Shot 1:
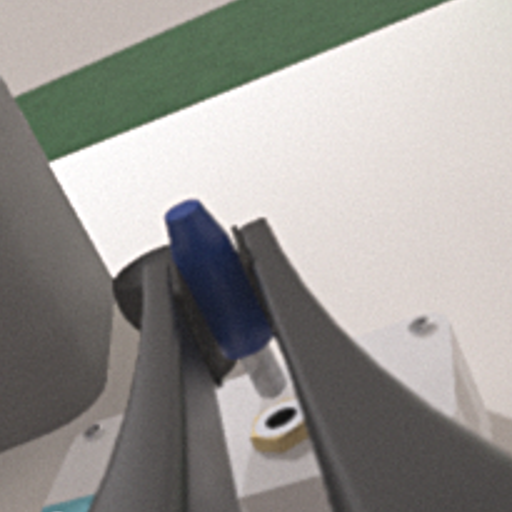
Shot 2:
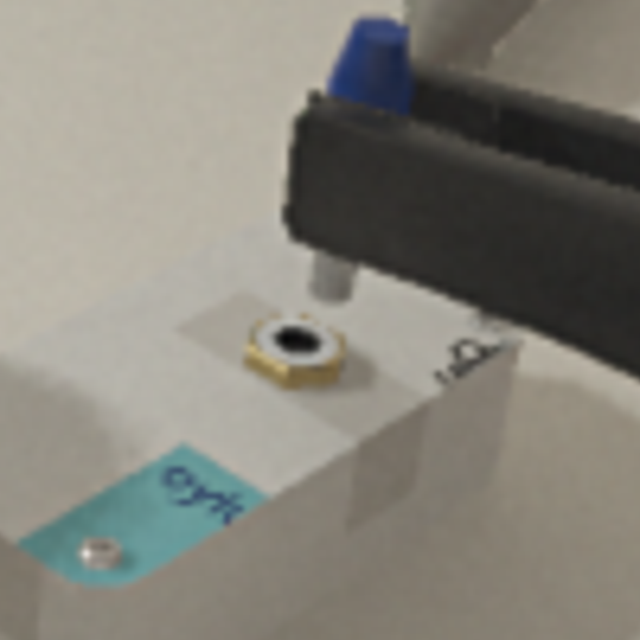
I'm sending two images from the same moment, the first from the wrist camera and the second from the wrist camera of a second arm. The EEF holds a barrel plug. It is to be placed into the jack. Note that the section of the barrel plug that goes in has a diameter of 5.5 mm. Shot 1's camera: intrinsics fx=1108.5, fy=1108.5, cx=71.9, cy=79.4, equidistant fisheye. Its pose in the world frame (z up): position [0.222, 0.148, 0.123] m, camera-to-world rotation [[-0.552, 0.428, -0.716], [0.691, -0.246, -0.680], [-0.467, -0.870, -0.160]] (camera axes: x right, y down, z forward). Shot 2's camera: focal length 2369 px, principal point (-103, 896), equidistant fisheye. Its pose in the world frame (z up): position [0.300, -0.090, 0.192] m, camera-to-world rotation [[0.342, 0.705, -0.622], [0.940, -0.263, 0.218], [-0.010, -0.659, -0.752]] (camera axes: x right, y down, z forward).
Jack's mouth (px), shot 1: (280, 418)
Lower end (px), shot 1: (274, 391)
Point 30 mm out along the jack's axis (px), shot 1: (207, 277)
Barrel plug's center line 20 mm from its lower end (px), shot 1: (226, 297)
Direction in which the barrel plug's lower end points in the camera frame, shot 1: [0.46, 0.86, 0.22]
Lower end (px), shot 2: (328, 296)
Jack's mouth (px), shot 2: (297, 341)
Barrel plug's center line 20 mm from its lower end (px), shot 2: (356, 157)
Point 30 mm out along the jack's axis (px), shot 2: (321, 129)
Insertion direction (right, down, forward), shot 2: [0.01, 0.66, 0.75]
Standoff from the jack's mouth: 6.9 mm
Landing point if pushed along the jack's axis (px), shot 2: (323, 343)
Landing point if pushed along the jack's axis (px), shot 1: (290, 422)
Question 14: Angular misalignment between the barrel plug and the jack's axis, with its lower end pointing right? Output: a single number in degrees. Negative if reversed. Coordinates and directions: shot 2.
-3
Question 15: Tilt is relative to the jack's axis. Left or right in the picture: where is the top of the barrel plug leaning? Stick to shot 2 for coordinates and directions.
Right
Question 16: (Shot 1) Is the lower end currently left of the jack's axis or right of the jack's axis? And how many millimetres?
1.2 mm right
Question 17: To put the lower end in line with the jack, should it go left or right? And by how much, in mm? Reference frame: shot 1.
1.2 mm left
